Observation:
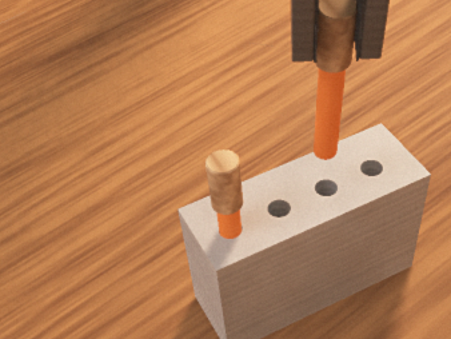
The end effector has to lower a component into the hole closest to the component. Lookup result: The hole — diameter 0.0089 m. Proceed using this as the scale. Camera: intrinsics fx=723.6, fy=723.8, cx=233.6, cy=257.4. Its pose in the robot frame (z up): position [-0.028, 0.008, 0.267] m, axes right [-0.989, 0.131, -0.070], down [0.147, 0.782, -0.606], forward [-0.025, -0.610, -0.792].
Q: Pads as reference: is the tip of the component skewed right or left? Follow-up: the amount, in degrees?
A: 1° left
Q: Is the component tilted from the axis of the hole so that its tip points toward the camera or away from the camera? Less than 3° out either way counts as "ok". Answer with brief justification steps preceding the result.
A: If it were straight, the component would be seen about 46° from end-on
It's seen about 38° from end-on
Its rear end leans 46 - 38 = 8° toward the camera, so its tip points away from the camera
Answer: away
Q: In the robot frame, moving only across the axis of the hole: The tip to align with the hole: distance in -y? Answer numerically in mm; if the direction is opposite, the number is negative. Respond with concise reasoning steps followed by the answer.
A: Move right ≈ 0.9 mm, along [-0.97, 0.24, 0.00]
Move away from the camera ≈ 1.4 mm, along [-0.24, -0.97, 0.00]
y: 0.9 × 0.24 + 1.4 × -0.97 = -1.1 mm
Answer: 1.1
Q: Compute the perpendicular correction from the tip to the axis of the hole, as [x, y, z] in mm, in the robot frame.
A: [-1.2, -1.1, 0.0]
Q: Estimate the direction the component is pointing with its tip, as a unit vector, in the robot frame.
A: [-0.01, -0.14, -0.99]
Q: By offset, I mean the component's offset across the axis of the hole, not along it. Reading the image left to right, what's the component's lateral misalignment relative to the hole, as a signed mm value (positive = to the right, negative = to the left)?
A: -0.9 mm
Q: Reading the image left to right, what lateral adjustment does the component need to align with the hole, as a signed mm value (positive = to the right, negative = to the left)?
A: +0.9 mm
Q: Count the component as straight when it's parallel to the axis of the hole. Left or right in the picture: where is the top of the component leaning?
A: Right
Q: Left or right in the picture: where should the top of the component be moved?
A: Left
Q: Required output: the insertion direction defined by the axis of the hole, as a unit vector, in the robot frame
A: [0.00, 0.00, -1.00]
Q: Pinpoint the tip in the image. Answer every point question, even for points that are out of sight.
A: (325, 152)
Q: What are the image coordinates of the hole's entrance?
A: (326, 187)
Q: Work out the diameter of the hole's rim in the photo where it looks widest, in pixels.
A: 23
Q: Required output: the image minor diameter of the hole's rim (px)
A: 17
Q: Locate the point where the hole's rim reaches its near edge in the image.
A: (325, 196)
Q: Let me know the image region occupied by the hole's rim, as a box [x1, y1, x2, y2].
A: [314, 179, 337, 196]
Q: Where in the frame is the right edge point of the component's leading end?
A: (334, 152)
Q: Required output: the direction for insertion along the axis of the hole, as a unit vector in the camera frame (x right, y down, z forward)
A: [0.07, 0.61, 0.79]
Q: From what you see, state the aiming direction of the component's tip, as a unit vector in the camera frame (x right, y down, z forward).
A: [0.06, 0.49, 0.87]
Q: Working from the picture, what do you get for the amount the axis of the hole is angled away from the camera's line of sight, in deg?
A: 43
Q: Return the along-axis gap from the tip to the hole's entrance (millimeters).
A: 20.5
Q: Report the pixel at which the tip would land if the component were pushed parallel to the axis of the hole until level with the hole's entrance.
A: (323, 190)
